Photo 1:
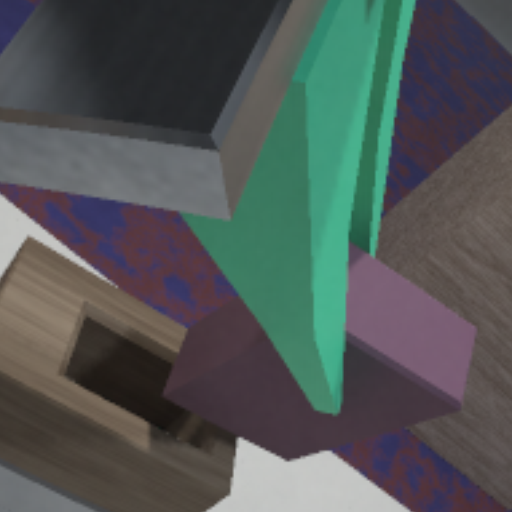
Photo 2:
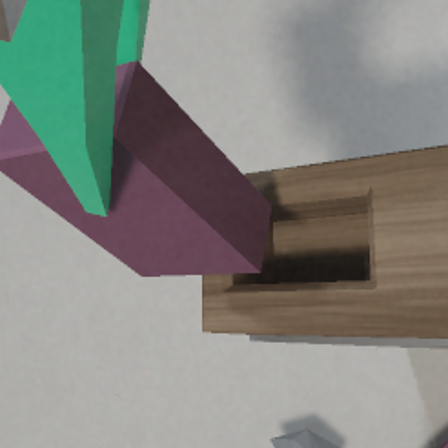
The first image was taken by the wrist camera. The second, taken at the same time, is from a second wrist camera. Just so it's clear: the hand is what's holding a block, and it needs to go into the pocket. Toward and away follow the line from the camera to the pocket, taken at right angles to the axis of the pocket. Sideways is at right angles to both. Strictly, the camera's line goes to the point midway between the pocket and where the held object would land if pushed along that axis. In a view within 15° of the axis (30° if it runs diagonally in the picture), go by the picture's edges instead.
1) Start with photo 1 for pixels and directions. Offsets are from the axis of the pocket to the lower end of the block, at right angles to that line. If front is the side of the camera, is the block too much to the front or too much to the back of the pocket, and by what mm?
Too much to the back, 8.6 mm.

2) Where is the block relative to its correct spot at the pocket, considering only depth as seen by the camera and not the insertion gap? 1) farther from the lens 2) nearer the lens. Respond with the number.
1

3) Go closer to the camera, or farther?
Closer.

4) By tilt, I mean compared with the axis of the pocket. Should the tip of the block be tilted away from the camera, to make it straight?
No

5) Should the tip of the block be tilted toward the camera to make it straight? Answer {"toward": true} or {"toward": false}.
{"toward": true}

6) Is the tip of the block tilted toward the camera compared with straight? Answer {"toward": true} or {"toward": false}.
{"toward": false}

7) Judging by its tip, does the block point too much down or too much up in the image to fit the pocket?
up

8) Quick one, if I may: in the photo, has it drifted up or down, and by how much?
Down, 16.8 mm

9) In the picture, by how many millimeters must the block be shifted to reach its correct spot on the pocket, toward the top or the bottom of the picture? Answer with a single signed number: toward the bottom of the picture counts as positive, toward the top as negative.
-16.8 mm

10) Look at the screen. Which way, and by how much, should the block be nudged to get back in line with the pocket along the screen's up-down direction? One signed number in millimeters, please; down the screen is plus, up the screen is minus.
-16.8 mm
